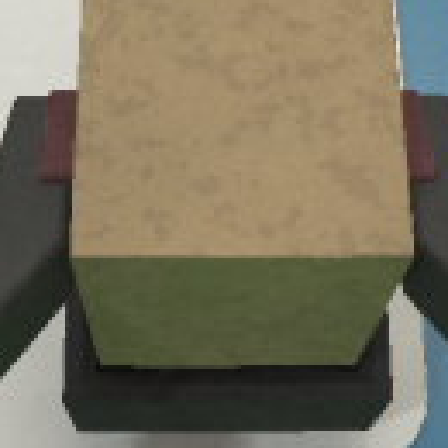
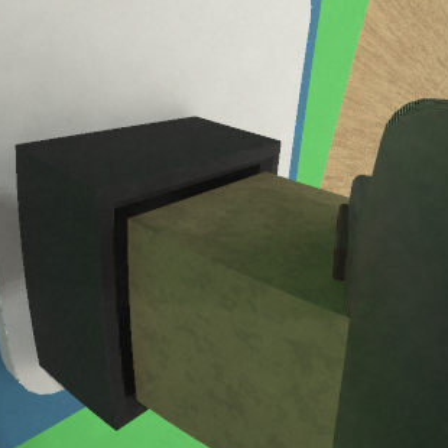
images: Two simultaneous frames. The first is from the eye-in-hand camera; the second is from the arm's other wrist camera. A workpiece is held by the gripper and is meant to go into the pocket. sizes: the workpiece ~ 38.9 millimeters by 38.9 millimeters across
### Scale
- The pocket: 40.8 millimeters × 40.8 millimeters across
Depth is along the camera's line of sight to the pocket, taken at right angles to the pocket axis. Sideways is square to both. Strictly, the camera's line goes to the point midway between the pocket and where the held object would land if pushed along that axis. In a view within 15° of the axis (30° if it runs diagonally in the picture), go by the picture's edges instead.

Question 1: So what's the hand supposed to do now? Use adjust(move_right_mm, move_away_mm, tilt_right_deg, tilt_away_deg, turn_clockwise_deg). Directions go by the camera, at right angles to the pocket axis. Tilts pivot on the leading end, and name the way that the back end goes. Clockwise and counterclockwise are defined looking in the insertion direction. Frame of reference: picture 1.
adjust(0.0, 0.3, 0, 0, 0)
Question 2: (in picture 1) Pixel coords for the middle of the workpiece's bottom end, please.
(226, 247)
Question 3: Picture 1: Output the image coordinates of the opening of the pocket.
(226, 246)
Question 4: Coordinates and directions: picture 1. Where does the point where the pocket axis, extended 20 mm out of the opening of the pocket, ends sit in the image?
(231, 200)
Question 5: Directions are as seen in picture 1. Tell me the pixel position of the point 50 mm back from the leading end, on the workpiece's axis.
(239, 109)
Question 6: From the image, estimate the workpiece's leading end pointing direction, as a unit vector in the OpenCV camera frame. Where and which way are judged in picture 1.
[0.00, 0.47, 0.88]
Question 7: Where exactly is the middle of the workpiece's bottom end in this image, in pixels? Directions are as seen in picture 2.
(200, 281)
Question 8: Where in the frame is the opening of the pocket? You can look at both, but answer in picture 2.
(201, 280)
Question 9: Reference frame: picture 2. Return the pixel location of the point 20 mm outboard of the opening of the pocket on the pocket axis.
(285, 320)
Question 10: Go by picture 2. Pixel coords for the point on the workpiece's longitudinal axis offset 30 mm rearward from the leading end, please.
(334, 342)
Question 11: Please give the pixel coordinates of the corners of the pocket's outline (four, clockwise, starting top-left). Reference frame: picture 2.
(121, 212), (267, 165), (252, 321), (132, 403)
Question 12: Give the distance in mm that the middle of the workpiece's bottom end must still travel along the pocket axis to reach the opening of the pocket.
0 mm
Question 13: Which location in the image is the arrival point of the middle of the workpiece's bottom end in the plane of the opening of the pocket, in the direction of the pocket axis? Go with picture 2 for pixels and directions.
(200, 281)
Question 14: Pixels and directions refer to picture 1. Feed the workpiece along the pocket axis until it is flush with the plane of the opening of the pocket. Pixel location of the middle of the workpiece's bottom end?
(226, 247)
